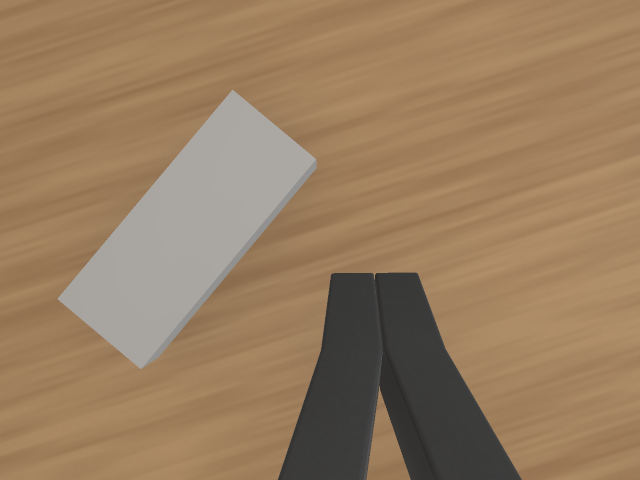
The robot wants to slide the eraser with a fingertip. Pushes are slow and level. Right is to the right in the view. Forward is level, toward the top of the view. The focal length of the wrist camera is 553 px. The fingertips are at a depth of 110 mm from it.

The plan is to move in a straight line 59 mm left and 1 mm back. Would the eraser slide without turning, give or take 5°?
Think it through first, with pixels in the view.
The push goes from (373, 295) to (75, 298).
In the view, it goes mostly left.
The center of mass is at (193, 229).
The push's line passes below the center of mass.
Pushing left, below the center of mass, turns it clockwise.
Answer: No.
